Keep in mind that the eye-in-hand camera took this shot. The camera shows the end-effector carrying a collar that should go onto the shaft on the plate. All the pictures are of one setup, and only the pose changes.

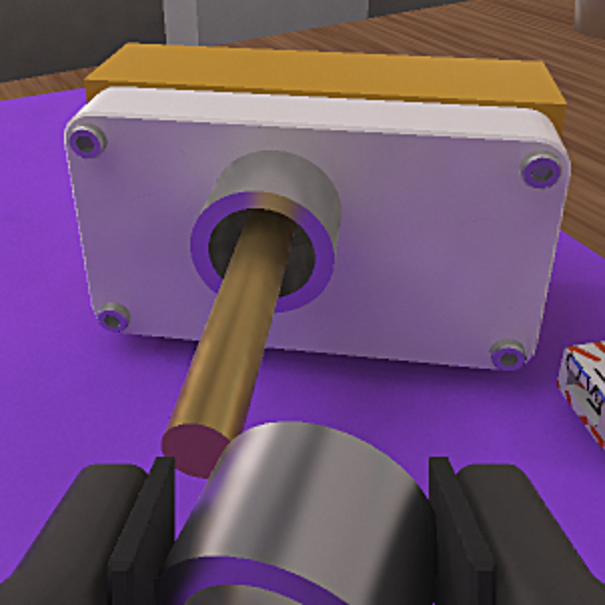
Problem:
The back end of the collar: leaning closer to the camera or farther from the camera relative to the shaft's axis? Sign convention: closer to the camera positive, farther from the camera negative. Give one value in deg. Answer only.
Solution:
1
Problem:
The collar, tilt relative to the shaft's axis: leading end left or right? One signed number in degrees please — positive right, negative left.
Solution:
10

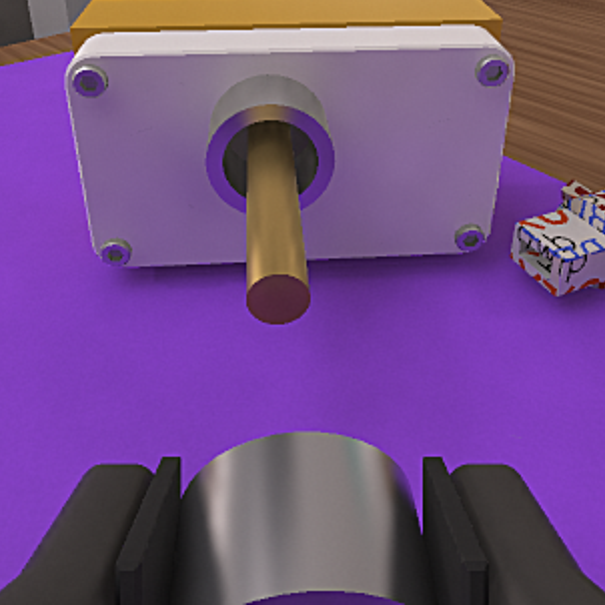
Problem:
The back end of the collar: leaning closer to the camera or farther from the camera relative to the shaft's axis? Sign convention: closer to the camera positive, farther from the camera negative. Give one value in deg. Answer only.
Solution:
0
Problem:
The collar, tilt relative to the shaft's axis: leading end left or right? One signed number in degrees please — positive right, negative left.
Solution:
0

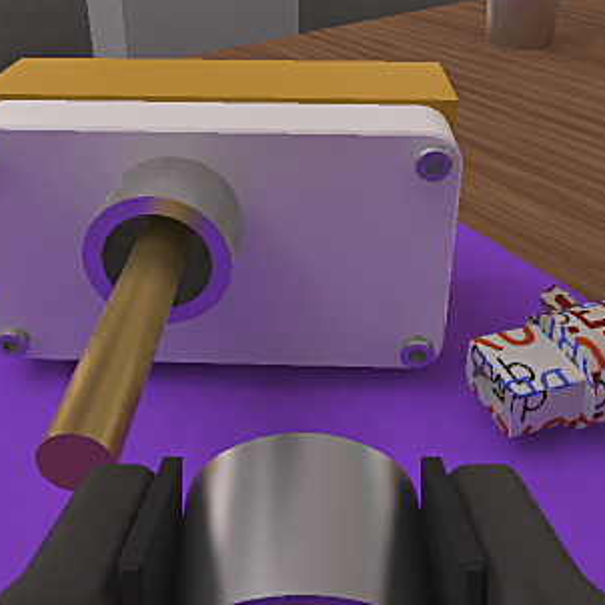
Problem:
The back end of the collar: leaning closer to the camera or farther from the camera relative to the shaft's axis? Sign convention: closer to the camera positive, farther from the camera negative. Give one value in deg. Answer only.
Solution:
-3
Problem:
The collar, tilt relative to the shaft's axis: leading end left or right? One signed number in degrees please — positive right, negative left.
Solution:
-3

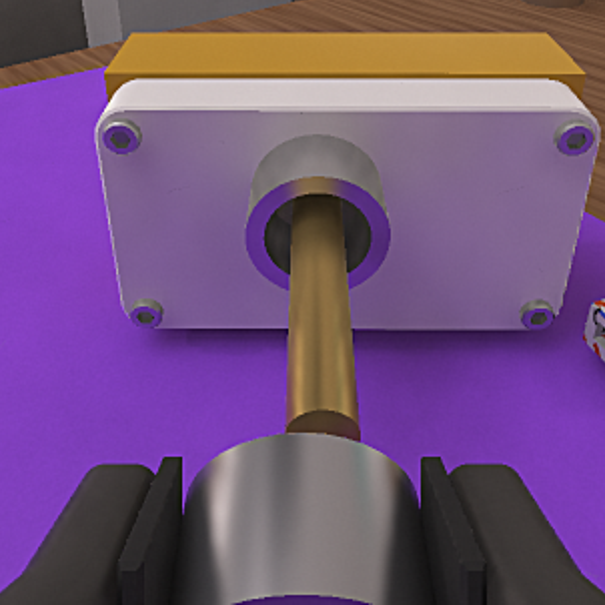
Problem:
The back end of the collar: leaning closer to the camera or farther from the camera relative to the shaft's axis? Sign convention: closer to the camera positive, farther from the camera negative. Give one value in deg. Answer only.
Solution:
0
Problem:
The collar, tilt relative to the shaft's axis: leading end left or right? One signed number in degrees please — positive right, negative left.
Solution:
0

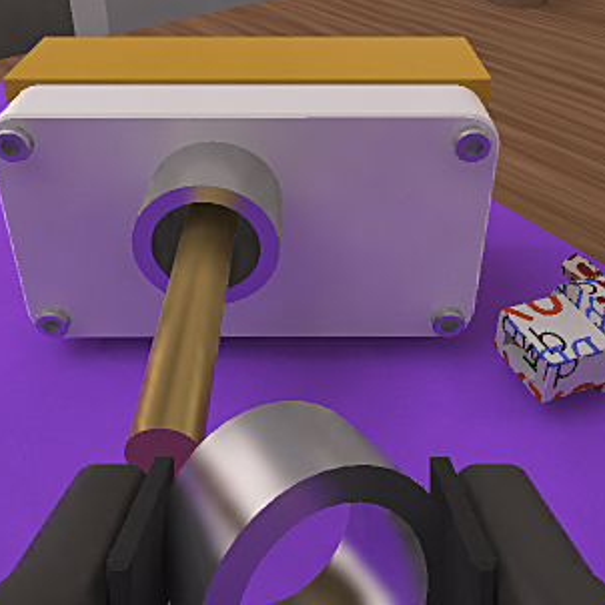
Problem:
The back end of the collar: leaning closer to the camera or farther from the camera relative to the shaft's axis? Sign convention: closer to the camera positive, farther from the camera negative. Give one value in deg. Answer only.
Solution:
29
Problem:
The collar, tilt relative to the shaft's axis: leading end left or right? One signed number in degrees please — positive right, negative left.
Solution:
-20

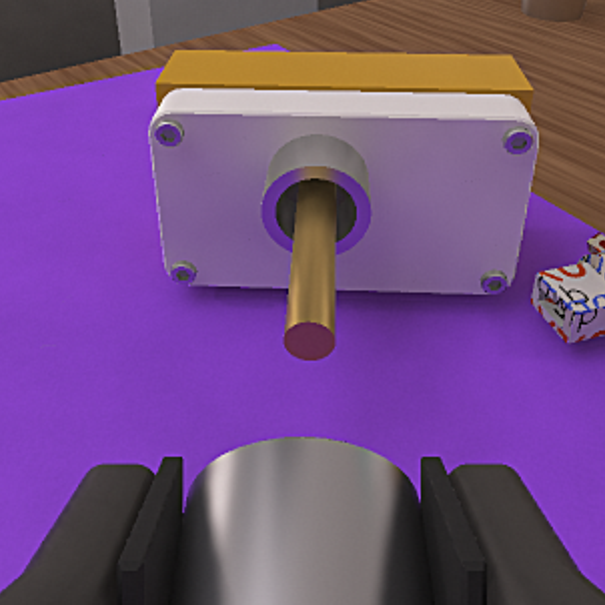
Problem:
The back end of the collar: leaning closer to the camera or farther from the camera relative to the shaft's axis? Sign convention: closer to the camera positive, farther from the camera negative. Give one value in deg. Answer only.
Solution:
-2
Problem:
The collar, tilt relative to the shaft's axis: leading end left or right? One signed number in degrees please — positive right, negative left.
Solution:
-2

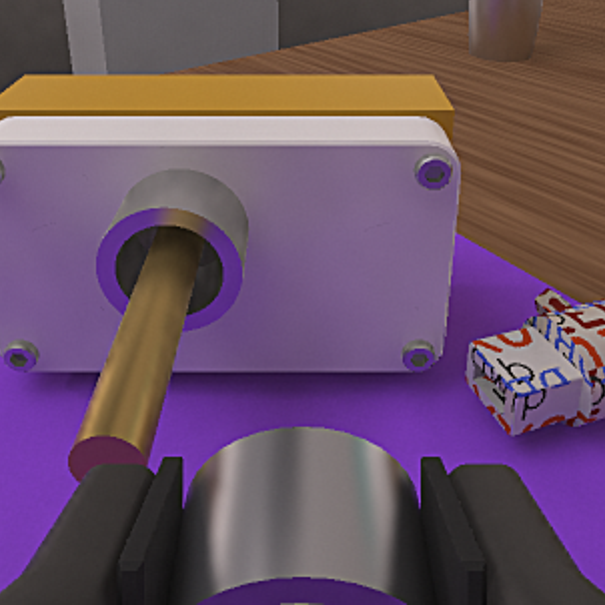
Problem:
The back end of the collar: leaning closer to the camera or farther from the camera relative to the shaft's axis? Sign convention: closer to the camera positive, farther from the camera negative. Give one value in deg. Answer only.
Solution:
-1
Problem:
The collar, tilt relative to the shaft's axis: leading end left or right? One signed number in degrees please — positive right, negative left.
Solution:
0

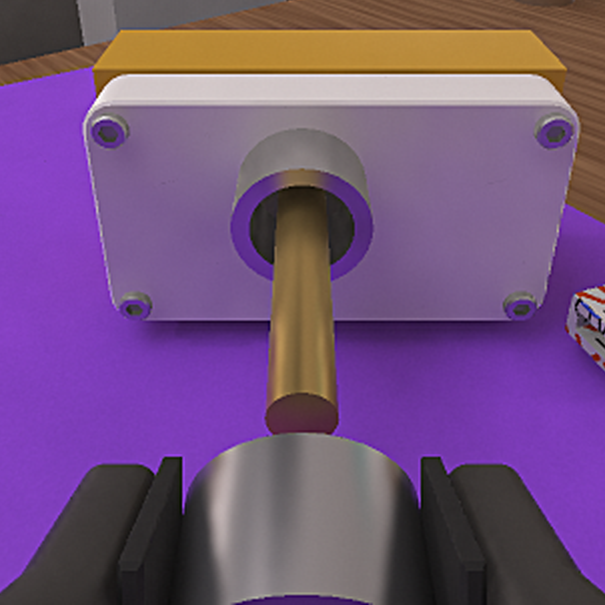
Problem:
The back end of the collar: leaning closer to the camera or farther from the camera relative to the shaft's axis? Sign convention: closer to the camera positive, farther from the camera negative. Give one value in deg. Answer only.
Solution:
0
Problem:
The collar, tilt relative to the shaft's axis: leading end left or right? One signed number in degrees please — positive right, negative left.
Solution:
0
